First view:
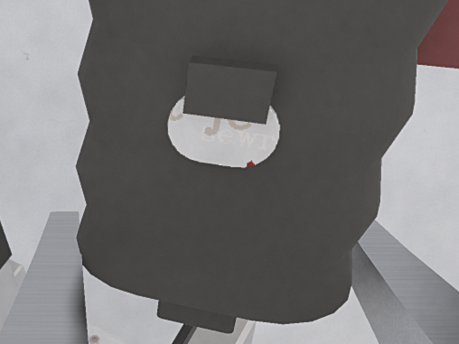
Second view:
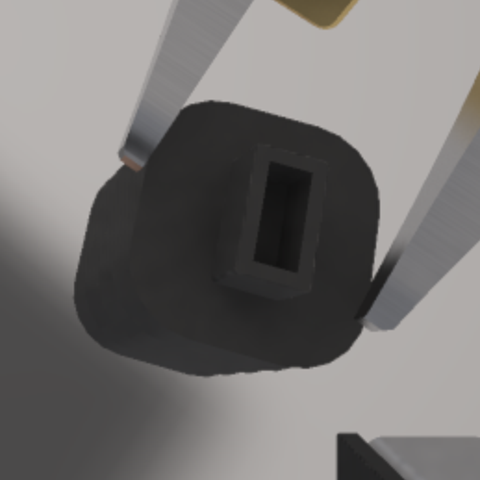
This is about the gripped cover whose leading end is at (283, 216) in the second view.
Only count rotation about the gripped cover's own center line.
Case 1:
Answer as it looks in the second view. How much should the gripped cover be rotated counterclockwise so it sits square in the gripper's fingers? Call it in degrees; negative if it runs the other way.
-20

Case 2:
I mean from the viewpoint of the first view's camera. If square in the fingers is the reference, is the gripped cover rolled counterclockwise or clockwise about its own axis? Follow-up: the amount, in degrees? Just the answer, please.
20° clockwise

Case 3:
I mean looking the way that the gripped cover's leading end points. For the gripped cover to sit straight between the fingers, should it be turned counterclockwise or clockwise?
Counterclockwise

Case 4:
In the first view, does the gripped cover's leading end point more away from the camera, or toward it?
Away
